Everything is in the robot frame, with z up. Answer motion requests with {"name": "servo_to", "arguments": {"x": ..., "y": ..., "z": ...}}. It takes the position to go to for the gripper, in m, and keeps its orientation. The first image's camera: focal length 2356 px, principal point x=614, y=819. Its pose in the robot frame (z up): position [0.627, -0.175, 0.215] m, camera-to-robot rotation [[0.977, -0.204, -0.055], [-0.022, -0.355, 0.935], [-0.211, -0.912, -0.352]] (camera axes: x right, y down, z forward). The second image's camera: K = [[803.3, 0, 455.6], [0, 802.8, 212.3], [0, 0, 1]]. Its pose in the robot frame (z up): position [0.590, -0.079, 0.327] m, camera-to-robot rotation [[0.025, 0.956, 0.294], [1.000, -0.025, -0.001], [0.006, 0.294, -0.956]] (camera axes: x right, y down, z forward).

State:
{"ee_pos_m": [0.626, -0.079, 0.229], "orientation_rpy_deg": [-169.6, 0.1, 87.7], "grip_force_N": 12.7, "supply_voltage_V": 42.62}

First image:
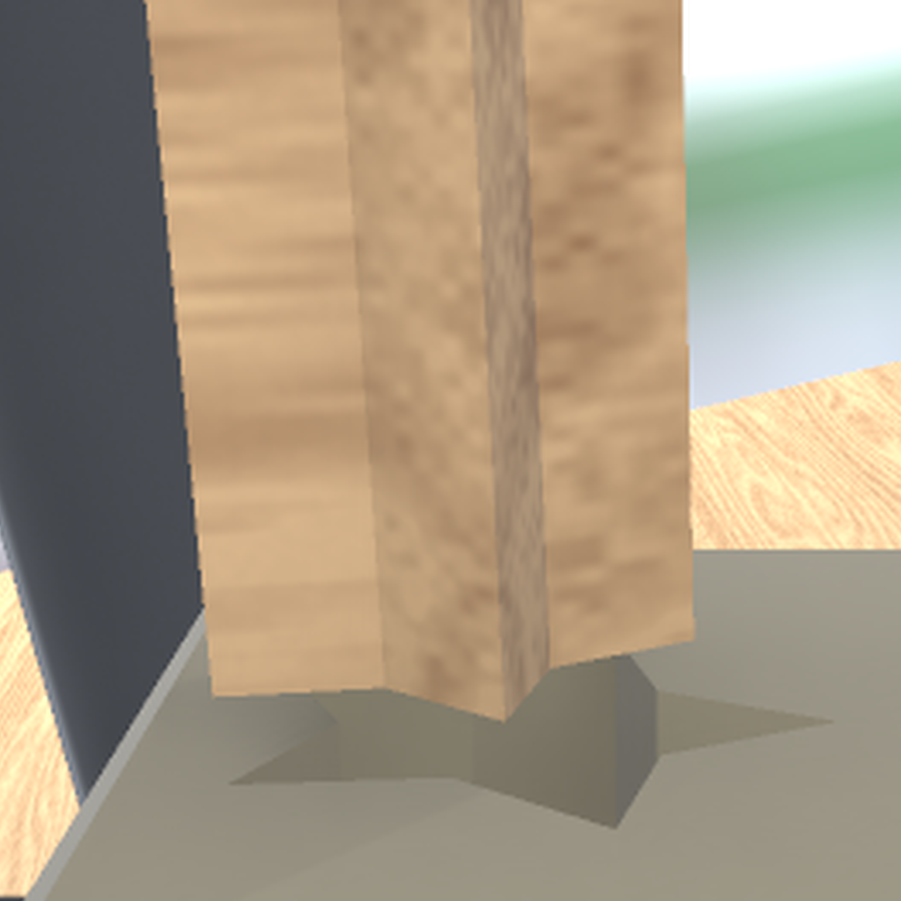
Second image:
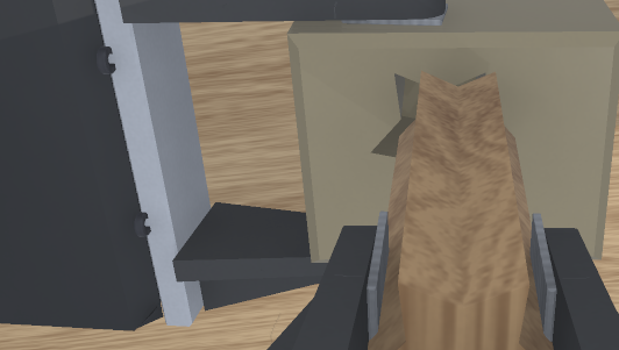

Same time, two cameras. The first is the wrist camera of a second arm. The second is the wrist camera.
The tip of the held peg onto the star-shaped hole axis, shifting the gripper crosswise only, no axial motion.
{"name": "servo_to", "arguments": {"x": 0.629, "y": -0.082, "z": 0.228}}

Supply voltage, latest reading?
42.62 V
